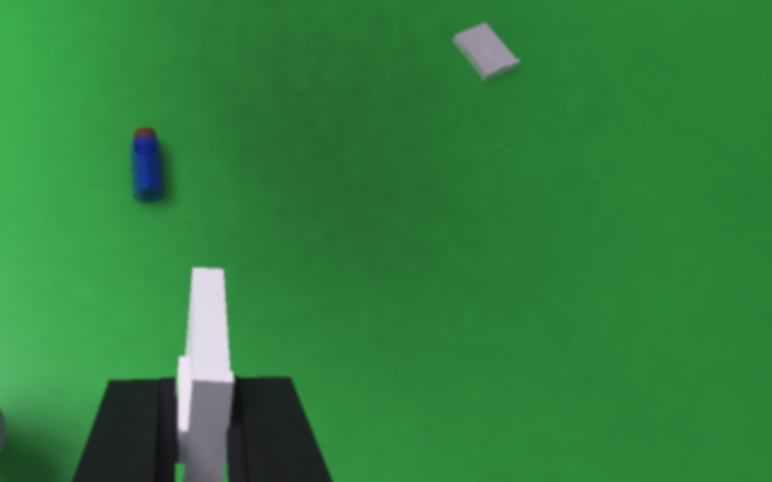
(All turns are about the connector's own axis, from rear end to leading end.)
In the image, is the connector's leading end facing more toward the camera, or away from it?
Away

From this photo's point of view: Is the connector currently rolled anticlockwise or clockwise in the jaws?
Clockwise

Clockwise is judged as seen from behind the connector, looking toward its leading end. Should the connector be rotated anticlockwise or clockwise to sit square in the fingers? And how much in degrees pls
Anticlockwise, 5°
